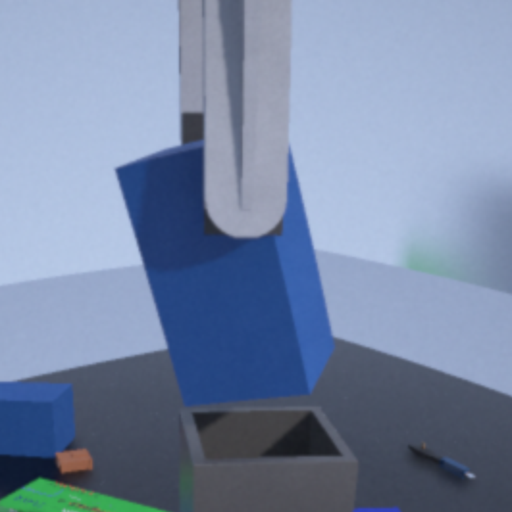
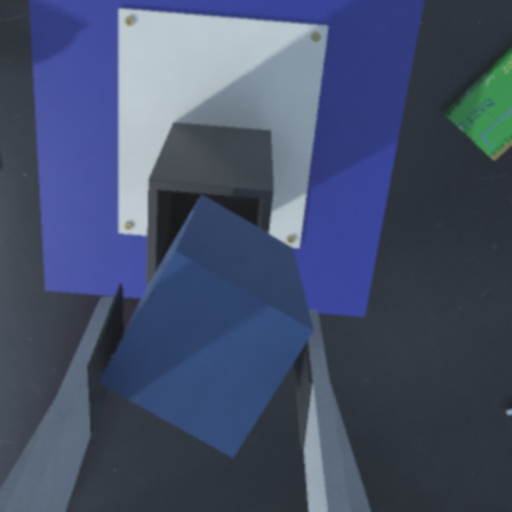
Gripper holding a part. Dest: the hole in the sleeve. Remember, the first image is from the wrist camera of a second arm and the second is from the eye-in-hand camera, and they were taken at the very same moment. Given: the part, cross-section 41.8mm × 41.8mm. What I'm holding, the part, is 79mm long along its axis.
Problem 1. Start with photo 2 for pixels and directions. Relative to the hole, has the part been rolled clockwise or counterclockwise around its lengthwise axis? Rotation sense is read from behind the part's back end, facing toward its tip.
clockwise

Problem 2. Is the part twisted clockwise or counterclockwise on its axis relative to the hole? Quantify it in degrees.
clockwise, 26°

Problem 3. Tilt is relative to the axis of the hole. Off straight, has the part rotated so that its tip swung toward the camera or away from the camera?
Away from the camera

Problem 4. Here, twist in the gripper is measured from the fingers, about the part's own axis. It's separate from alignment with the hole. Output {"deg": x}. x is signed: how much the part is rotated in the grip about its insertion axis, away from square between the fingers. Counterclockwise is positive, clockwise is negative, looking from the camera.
{"deg": -27}

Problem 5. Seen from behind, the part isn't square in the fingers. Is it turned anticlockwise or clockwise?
clockwise

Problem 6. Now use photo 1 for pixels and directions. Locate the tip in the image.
x=262, y=375

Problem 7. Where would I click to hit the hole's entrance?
x=263, y=432

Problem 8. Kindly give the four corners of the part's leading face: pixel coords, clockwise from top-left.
x=223, y=359, x=334, y=347, x=309, y=394, x=184, y=406

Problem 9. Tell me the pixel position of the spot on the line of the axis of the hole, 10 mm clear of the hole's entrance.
x=264, y=404

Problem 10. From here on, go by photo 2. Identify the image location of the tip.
x=220, y=265

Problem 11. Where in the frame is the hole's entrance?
x=207, y=240

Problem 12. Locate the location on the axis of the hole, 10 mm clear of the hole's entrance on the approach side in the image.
x=205, y=252

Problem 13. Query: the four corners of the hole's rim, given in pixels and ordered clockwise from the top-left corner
x=157, y=189, x=263, y=198, x=254, y=287, x=155, y=279

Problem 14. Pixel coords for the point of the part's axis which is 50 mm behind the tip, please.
x=212, y=313

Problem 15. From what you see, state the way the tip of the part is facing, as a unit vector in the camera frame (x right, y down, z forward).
[0.02, -0.12, 0.99]

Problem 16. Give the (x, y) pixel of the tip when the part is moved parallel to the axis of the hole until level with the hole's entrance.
x=223, y=242

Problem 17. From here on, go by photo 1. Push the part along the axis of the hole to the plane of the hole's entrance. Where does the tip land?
x=260, y=425

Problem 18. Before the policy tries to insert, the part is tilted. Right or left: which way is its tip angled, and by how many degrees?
Right, 14 degrees

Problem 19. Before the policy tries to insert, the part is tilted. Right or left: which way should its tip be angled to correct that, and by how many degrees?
Left, 14 degrees
